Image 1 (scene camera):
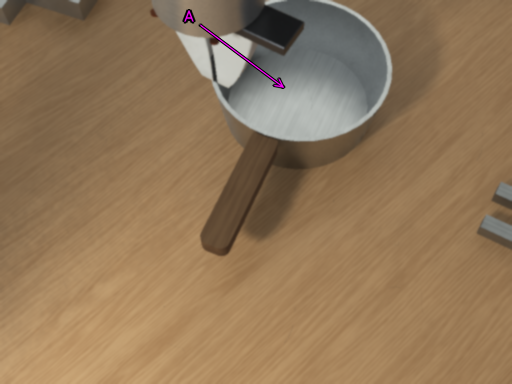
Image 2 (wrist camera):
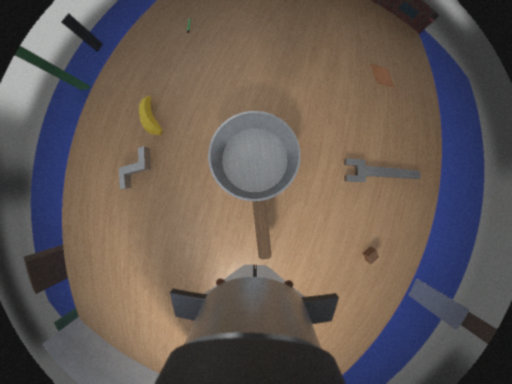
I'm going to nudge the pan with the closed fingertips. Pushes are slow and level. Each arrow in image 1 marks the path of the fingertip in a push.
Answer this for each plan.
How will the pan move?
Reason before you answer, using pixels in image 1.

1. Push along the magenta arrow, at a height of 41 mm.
Center of mass: (296, 96)
Path: (200, 25) to (283, 86)
Looking along the push, its line passes 12 mm right of the center of mass.
Pushing on the right turns it counterclockwise.
Answer: It slides, and turns counterclockwise by about 10° (seen from above).
